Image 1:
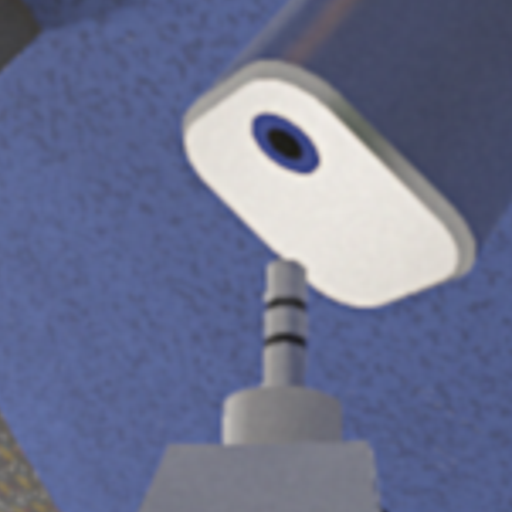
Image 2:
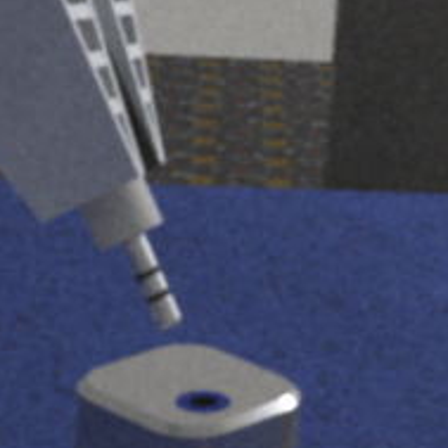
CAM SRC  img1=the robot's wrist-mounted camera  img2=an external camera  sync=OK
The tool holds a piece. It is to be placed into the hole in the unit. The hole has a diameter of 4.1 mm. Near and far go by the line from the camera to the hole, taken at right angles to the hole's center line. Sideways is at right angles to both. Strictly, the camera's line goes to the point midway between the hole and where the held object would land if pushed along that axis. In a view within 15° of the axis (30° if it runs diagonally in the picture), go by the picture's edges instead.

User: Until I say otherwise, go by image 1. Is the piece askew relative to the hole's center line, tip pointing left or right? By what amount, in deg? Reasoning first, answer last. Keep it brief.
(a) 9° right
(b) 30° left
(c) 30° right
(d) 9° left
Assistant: Tip at (288, 263)
10 mm back along its center line: (285, 365)
If it were straight, that would be at (225, 344)
The difference has a component of 59.7 px right
At about 11.89 px/mm, that's 59.7 / 11.89 = 5.0 mm
Its back end leans asin(5.0 / 10) = 30° that way, so its tip points left
=> b

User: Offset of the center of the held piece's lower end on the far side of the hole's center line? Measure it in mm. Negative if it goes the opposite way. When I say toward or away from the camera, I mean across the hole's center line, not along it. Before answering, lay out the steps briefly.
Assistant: Image 1: tip at (288, 263), hole at (285, 143)
Image 2: tip at (171, 325), hole at (203, 401)
Let g be the gap along the axis, d the offset away from image 1's camera, and s the offset to the right in image 1
s ≈ 6.9 mm
In image 1 it looks 8.1 mm out along the axis: 0.83 g + 0.55 d - 0.02 s = 8.1
In image 2 it looks -5.2 mm across the axis (right is positive): 0.55 d - 0.83 s = -5.2
Solving: g = 9.3 mm, d = 1.0 mm
=> 1.0
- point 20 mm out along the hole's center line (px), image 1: (158, 295)
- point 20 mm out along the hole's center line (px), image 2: (212, 264)
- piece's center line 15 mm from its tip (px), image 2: (128, 229)
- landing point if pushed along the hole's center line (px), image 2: (167, 388)
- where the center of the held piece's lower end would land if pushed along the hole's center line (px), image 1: (340, 194)
